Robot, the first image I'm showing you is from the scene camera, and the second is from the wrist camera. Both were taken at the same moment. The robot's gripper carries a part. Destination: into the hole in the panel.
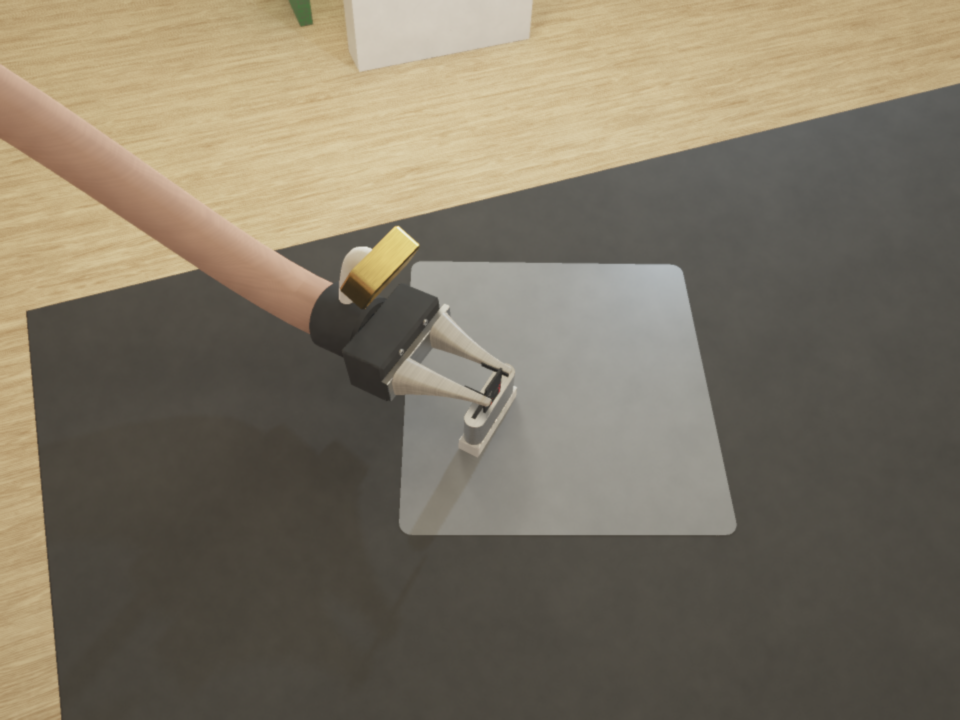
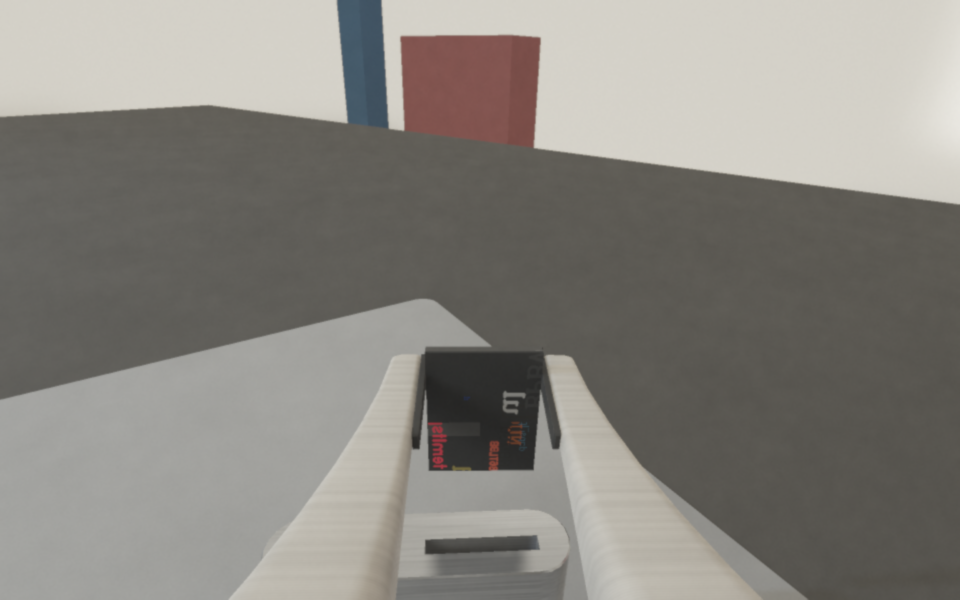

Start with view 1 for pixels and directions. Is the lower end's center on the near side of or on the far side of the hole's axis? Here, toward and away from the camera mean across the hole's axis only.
Near side
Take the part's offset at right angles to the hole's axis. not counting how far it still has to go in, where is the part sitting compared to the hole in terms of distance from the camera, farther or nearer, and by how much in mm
nearer, 3.9 mm
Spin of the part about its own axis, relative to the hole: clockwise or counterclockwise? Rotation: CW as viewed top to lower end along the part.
Clockwise
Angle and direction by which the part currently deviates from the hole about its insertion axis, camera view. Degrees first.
2° clockwise
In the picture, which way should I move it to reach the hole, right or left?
left
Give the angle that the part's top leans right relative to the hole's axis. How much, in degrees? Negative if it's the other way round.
0
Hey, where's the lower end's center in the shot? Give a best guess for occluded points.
(491, 402)
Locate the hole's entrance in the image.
(480, 406)
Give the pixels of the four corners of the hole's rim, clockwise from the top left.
(486, 393), (490, 395), (475, 419), (470, 417)
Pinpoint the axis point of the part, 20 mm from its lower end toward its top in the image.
(492, 387)
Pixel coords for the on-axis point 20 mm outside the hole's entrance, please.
(481, 392)
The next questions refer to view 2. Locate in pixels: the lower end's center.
(481, 468)
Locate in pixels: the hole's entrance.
(482, 544)
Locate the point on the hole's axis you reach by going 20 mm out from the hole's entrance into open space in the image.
(484, 478)
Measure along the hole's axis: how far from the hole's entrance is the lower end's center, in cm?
1.38 cm
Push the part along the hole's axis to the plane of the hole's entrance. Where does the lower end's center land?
(480, 511)
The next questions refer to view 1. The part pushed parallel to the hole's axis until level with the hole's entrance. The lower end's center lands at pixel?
(490, 411)
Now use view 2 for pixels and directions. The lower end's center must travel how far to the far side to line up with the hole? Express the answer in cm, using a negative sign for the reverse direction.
-0.92
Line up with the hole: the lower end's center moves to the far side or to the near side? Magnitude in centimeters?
Near side, 0.92 cm
